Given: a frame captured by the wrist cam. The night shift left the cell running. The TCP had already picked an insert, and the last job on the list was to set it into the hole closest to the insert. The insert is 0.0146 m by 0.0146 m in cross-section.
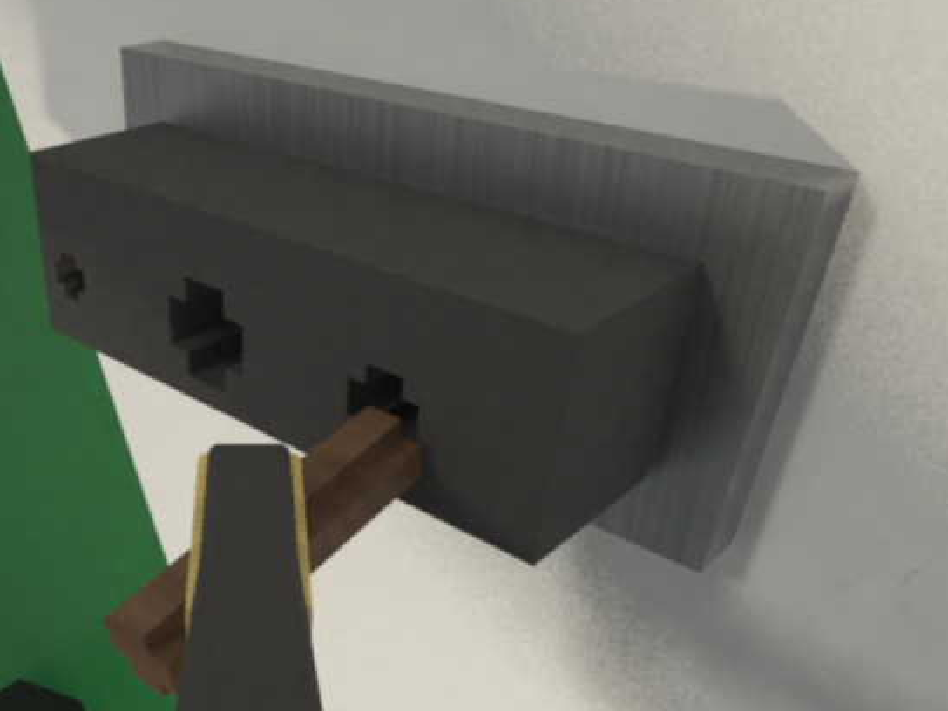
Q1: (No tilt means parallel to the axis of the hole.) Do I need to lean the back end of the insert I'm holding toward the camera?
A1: Yes.
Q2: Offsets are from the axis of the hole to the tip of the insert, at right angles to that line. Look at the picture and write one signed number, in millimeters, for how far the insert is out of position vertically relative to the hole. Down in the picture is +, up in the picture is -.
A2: +5.7 mm
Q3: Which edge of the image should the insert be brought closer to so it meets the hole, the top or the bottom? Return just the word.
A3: top
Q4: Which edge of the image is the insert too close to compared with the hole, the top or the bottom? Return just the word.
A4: bottom
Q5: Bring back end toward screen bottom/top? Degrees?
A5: Toward screen top, 9°
